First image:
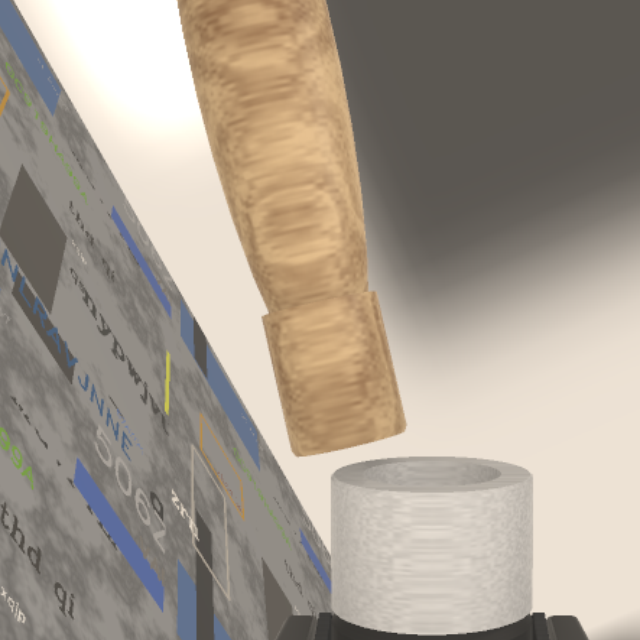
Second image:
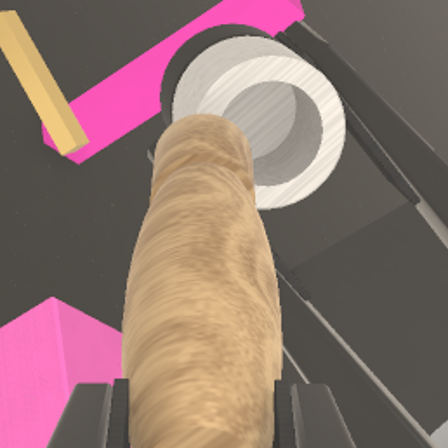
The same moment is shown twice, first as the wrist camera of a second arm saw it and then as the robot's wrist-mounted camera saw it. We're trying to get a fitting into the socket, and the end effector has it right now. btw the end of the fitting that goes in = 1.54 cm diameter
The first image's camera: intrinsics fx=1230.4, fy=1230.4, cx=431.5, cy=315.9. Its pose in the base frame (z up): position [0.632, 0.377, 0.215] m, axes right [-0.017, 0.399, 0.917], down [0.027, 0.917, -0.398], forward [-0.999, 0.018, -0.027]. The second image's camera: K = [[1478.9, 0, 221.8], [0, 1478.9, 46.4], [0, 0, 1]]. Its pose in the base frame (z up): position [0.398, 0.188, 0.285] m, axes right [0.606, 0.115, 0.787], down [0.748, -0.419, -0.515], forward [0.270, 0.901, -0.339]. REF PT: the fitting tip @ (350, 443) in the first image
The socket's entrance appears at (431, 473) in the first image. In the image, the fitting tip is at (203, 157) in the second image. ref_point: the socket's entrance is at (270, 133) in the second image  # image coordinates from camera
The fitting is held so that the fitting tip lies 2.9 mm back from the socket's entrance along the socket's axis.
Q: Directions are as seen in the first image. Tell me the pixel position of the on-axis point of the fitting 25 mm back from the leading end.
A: (308, 257)

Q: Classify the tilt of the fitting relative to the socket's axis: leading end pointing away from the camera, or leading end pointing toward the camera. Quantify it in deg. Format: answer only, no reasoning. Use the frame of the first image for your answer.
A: 5 deg toward

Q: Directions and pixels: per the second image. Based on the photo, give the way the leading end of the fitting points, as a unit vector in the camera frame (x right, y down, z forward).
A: [-0.01, -0.29, 0.96]

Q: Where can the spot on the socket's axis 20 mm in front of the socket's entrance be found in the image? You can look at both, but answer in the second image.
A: (305, 168)

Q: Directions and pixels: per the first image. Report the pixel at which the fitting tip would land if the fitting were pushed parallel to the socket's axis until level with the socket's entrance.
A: (350, 465)

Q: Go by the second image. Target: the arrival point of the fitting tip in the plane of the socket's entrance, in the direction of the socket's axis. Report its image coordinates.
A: (199, 152)

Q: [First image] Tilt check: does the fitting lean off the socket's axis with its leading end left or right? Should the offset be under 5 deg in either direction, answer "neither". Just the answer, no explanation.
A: Right

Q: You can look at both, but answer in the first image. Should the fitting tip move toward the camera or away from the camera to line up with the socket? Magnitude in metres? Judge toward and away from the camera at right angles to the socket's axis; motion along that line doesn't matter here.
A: 0.0059 m toward

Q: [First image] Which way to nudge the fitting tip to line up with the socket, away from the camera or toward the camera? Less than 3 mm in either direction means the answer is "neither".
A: Toward

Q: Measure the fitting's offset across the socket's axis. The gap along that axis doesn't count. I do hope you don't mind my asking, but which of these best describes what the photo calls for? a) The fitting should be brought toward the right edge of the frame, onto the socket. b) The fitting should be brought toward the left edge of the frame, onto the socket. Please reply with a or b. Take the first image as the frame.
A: a

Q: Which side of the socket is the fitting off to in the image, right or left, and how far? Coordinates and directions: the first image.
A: Left, 10.4 mm

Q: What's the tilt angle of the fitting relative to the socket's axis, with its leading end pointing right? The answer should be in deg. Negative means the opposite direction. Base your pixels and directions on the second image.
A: 13

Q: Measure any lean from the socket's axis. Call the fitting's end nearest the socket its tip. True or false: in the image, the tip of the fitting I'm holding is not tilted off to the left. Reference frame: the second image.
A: True

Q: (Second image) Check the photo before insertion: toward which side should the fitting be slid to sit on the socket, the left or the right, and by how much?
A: The right, 11.7 mm

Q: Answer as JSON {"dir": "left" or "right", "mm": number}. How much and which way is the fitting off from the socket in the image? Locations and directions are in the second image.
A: {"dir": "left", "mm": 11.7}
